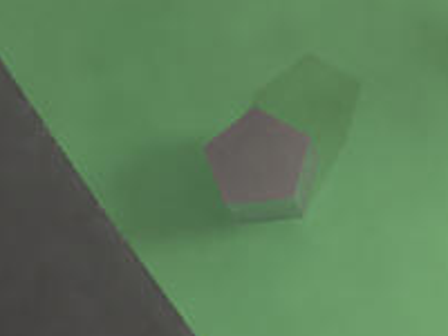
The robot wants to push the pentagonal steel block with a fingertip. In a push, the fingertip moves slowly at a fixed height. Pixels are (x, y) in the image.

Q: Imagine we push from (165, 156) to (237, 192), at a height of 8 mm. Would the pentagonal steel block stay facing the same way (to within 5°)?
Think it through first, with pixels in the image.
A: In the image, it goes mostly right.
The center of mass is at (263, 169). Projected to the push's height, it's at (265, 173).
The push's line passes below the center of mass.
Pushing right, below the center of mass, turns it counterclockwise.
Answer: No.
